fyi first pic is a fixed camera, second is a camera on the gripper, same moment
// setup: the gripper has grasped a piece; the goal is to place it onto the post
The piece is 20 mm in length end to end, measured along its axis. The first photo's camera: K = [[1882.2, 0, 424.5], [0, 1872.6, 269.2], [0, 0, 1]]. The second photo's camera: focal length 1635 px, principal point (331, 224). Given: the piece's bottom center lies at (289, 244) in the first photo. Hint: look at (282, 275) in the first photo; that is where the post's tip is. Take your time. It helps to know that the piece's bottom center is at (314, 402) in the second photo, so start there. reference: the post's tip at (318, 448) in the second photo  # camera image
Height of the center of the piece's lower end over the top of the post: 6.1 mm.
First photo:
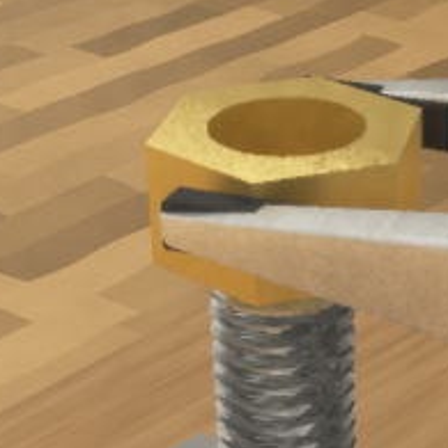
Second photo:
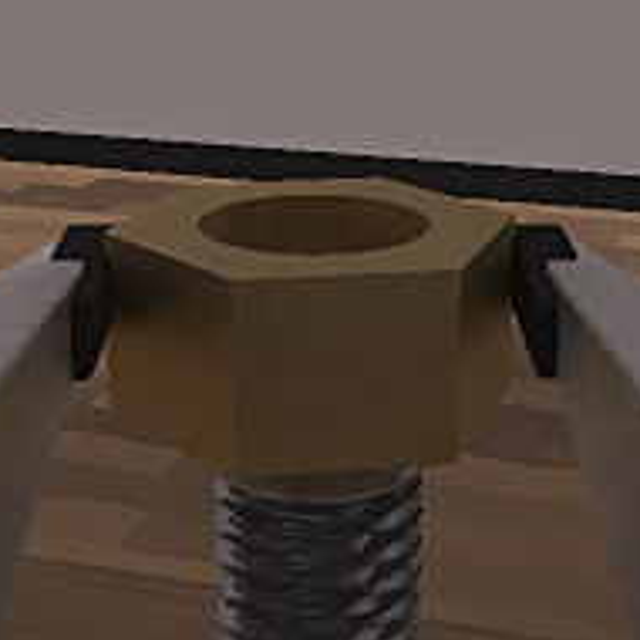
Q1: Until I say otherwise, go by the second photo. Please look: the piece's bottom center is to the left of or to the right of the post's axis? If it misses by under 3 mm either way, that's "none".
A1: none

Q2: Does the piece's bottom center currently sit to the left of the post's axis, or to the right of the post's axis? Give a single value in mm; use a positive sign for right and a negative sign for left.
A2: -0.4

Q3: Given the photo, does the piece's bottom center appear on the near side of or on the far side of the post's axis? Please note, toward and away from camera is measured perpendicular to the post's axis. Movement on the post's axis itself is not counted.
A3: near side

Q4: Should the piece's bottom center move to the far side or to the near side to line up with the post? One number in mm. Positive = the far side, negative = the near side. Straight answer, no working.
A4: 1.7
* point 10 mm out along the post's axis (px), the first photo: (280, 219)
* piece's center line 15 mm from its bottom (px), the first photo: (287, 158)
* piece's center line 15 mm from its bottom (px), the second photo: (314, 271)
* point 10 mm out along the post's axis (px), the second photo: (318, 363)
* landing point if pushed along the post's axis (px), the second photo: (314, 454)
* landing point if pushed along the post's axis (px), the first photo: (290, 278)
